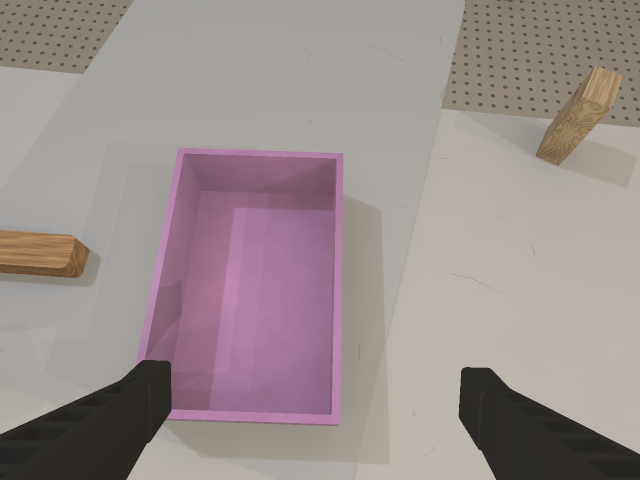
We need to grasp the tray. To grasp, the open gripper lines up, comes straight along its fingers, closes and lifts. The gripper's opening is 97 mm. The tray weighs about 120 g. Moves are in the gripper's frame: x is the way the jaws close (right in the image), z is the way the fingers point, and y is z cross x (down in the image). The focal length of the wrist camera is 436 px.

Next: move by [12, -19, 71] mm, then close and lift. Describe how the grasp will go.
The fingers miss it, and close on air.

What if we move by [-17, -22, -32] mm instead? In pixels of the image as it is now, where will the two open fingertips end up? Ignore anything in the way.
[62, 357] and [436, 365]

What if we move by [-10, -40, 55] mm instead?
[190, 247] and [404, 251]
